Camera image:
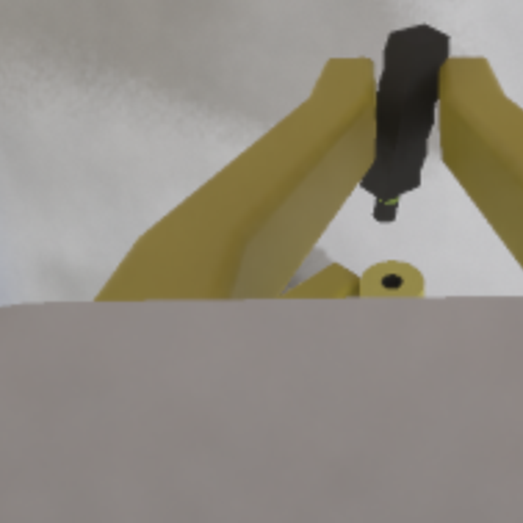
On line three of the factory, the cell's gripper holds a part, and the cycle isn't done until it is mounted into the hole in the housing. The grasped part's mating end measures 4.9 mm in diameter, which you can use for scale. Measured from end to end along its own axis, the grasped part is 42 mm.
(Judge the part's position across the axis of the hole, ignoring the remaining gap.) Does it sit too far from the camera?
No.
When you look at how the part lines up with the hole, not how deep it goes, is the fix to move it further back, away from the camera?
Yes
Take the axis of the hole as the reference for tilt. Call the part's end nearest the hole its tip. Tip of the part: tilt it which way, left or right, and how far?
10° to the right
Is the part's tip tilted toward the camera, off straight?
Yes.
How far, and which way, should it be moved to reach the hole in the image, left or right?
1.8 mm right
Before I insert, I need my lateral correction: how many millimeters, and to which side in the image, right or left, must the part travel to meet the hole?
1.8 mm, right
